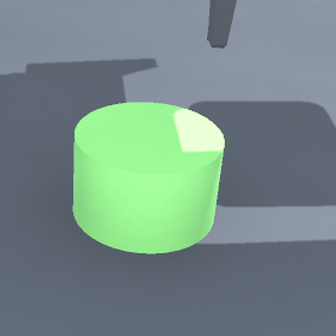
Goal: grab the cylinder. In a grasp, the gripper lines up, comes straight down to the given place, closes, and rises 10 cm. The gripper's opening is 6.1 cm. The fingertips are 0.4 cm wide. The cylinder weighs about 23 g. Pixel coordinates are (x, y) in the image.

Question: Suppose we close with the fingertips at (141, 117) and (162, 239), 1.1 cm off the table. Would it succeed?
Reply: Yes.
